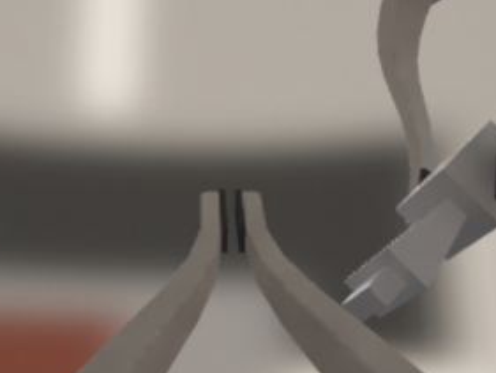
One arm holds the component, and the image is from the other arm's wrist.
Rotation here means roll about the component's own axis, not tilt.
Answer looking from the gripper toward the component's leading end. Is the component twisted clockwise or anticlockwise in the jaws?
clockwise
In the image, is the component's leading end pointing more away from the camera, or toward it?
toward
